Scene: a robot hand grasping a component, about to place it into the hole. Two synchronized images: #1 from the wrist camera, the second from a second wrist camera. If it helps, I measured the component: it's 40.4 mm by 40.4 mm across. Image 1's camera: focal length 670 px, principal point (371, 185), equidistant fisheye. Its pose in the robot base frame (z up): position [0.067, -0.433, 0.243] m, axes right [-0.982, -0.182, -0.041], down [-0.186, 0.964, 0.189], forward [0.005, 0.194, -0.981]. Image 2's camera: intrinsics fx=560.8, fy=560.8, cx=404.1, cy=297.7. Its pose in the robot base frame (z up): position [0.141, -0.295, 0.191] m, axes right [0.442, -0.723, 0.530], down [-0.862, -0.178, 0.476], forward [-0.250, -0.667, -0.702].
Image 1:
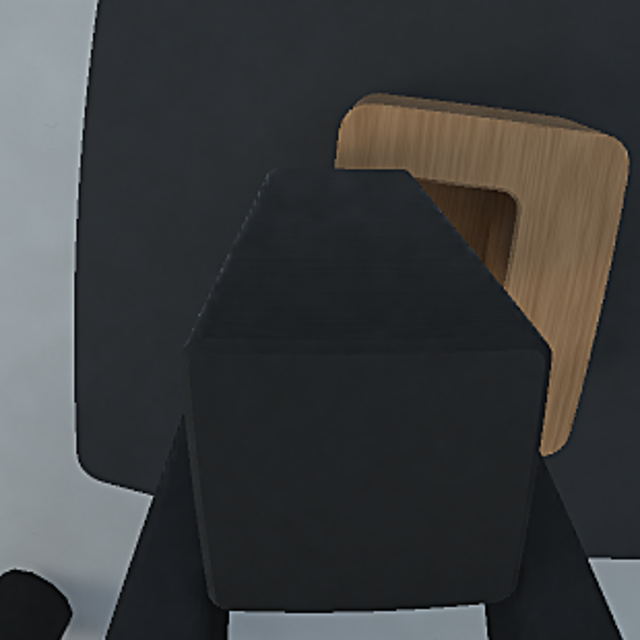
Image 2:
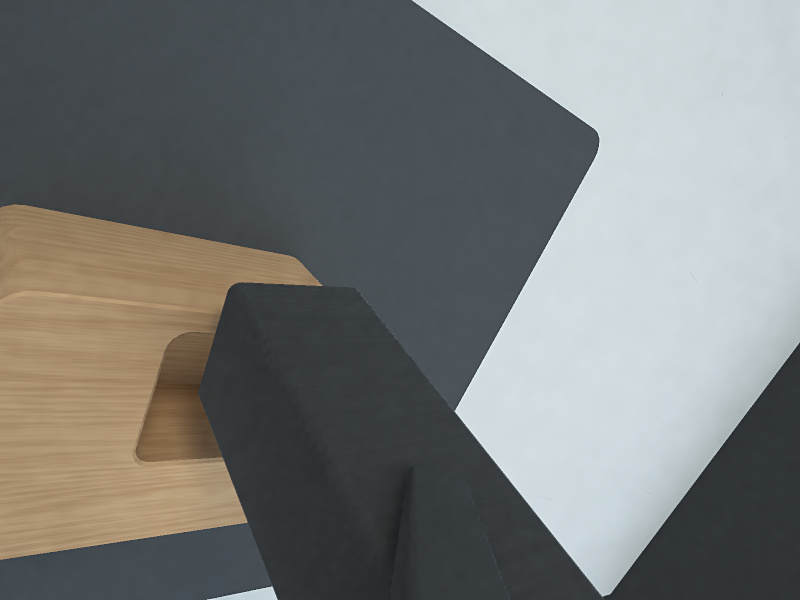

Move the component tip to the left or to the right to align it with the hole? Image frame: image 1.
Right
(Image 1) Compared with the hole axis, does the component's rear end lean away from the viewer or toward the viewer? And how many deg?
Toward, 1.1 degrees
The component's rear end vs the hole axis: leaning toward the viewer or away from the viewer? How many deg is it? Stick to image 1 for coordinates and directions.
Toward, 1.1 degrees
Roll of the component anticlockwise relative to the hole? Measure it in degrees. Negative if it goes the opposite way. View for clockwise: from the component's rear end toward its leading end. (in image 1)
+5.5
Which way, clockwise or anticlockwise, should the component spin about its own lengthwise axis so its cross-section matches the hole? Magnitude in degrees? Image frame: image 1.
Clockwise, 5.5 degrees
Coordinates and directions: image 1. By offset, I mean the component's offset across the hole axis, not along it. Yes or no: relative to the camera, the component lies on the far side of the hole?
No
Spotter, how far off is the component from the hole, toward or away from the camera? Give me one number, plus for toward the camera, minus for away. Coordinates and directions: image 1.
+6 mm
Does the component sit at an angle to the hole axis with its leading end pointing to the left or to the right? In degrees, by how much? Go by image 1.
Left, 6.4 degrees
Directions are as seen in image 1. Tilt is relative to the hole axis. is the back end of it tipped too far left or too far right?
right
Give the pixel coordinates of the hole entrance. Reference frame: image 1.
(431, 260)
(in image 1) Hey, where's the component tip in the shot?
(339, 239)
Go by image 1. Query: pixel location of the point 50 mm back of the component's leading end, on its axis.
(345, 300)
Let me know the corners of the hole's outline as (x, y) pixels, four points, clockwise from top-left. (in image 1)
(362, 174), (520, 194), (494, 340), (345, 323)
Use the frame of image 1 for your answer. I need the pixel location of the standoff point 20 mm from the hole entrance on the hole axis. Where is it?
(434, 283)
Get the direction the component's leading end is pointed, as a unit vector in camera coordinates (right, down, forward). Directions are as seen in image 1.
[-0.07, -0.18, 0.98]
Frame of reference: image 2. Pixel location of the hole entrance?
(229, 402)
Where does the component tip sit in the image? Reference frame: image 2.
(279, 339)
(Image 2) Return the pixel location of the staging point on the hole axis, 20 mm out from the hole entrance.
(251, 444)
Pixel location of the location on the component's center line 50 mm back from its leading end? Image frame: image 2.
(355, 471)
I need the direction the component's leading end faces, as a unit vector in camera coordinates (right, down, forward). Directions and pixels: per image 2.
[-0.50, -0.57, 0.65]
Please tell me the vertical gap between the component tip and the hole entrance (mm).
6 mm
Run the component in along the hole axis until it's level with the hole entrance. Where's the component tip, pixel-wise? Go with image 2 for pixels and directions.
(271, 329)
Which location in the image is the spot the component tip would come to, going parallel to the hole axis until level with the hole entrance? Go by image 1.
(341, 233)
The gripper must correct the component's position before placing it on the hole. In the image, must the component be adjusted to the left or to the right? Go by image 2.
To the left
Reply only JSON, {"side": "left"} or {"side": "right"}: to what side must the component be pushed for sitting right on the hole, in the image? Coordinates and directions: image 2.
{"side": "left"}
